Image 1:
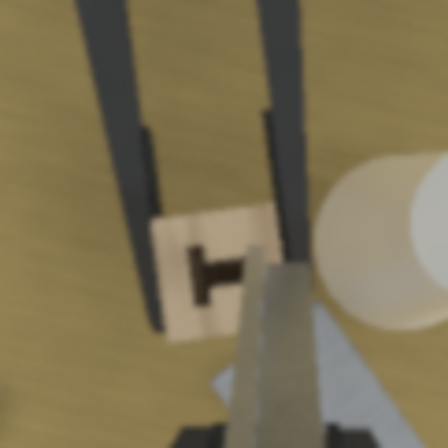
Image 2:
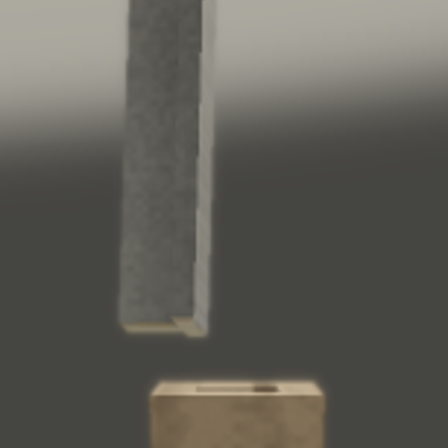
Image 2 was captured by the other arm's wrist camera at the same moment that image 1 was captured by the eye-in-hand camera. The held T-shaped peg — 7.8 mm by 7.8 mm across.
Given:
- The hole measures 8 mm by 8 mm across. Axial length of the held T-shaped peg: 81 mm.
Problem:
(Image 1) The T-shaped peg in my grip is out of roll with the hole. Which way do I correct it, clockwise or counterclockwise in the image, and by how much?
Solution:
Counterclockwise, by 9°.
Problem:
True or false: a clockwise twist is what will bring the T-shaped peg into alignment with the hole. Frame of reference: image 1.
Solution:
False
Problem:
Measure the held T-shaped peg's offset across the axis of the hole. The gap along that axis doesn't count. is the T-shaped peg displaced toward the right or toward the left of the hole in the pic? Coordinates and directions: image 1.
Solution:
toward the right
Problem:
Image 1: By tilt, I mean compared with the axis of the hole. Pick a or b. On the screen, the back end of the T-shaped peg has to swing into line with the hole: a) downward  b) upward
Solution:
b
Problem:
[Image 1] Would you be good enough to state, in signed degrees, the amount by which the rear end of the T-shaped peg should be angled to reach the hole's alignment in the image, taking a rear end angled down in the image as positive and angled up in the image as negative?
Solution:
-14°
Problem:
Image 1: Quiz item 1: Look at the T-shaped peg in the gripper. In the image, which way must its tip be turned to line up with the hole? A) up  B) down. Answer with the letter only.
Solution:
B
